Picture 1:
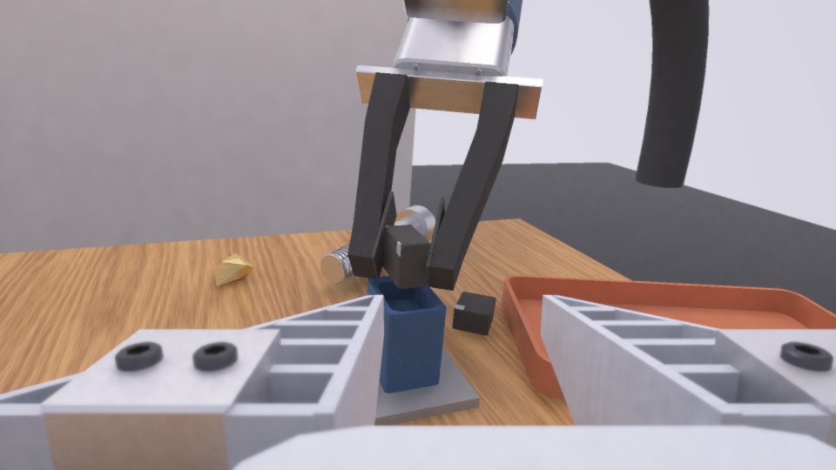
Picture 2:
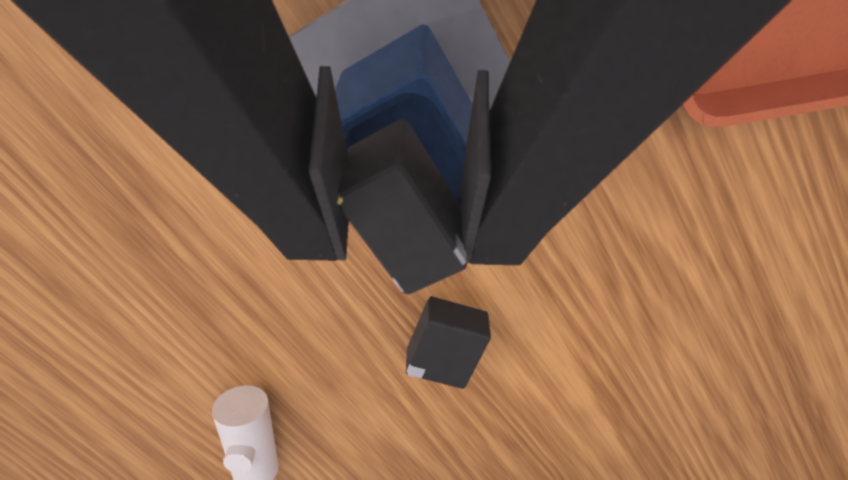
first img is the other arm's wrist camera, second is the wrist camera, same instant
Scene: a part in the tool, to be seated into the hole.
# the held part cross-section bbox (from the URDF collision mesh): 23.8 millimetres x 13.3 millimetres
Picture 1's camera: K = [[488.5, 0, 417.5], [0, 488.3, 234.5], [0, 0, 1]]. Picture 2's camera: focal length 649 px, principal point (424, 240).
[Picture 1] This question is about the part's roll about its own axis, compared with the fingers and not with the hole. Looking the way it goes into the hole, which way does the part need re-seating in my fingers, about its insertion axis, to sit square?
Clockwise
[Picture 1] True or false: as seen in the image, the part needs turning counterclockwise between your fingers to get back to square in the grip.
False
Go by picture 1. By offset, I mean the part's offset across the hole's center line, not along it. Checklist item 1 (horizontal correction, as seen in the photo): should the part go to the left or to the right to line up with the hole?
Right
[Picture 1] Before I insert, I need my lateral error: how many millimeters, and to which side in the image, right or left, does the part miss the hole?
0.9 mm, left
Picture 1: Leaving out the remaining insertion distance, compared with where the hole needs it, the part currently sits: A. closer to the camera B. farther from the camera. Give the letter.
B
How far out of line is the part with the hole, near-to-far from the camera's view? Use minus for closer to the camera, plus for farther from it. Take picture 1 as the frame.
+2.5 mm
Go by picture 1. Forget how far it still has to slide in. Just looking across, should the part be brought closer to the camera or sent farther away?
closer
